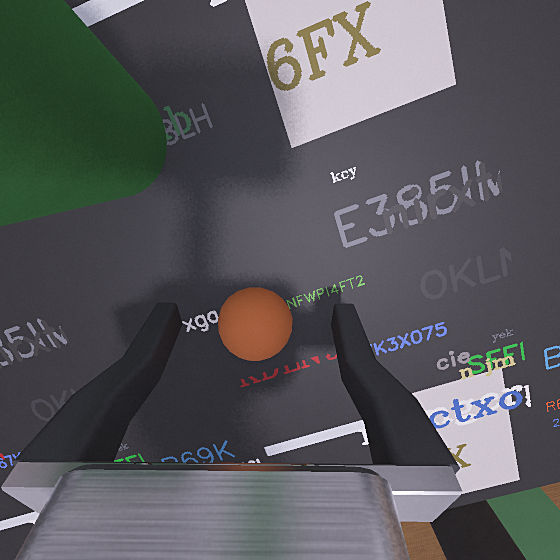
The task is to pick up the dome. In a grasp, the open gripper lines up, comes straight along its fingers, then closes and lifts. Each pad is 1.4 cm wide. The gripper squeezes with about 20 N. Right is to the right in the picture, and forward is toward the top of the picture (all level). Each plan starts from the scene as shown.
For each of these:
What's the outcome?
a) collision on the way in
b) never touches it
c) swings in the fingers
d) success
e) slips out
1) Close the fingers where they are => e
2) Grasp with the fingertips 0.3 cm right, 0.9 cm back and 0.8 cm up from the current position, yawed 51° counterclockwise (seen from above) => b
